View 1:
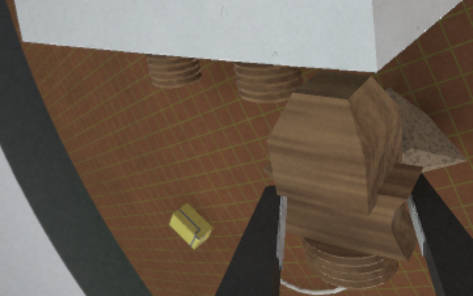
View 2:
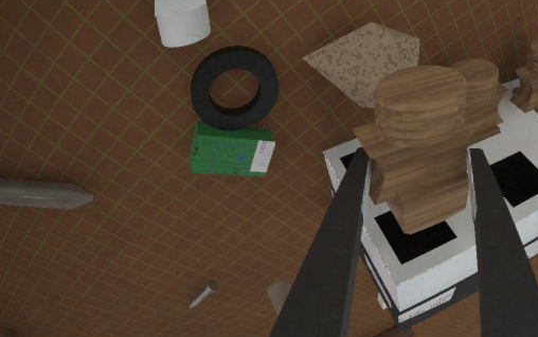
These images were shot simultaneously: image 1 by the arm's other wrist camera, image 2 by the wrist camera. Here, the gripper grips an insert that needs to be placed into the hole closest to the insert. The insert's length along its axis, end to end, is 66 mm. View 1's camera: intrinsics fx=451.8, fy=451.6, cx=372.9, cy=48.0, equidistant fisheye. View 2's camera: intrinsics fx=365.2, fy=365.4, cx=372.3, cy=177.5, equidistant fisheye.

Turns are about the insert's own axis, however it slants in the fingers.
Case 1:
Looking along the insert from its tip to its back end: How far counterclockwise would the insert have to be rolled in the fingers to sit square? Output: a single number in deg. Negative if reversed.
27.7
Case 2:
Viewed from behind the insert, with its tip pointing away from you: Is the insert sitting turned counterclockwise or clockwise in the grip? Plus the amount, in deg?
27.7 degrees counterclockwise
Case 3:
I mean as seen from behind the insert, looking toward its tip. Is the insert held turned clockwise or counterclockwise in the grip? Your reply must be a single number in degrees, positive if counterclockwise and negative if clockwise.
27.7
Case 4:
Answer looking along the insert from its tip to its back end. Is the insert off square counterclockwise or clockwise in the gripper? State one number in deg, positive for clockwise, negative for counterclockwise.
27.7
